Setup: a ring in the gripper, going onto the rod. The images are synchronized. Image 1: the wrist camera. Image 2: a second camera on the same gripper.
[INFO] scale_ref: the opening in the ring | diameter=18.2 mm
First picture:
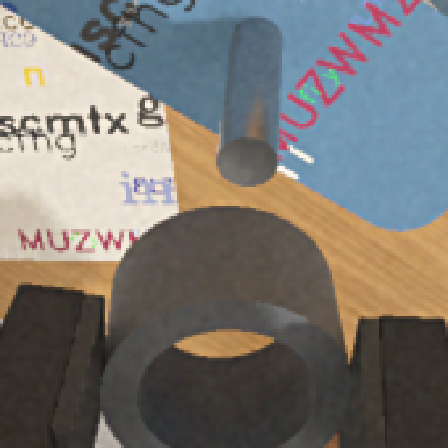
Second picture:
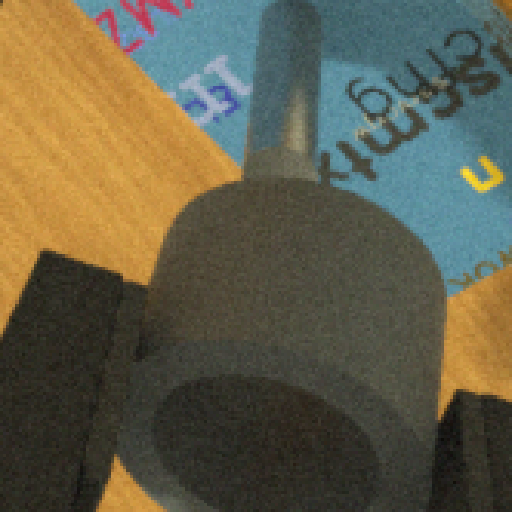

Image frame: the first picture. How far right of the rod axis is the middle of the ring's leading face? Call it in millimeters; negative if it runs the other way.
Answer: -1.4

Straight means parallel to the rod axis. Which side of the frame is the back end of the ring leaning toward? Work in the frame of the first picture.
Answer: Right

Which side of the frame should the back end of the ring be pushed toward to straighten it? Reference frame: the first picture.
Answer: Left

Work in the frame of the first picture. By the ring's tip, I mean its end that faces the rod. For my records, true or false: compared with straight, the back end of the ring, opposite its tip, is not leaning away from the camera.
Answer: True

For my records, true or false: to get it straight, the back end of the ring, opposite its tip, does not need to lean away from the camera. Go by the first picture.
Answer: False
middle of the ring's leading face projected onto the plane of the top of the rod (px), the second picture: (307, 147)
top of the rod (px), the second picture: (279, 177)
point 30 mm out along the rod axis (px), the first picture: (232, 329)
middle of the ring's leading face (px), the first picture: (222, 297)
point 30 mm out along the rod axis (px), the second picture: (262, 397)
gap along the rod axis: 20.3 mm
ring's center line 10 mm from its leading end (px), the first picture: (224, 351)

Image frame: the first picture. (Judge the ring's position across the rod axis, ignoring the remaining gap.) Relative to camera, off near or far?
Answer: Far

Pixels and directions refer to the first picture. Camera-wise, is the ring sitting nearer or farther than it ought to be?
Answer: farther
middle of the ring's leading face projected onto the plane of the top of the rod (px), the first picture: (233, 190)
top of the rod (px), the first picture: (247, 162)
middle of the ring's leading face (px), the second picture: (301, 283)

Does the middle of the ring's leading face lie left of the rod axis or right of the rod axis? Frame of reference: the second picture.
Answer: right

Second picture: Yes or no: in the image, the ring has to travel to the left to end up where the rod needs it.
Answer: Yes
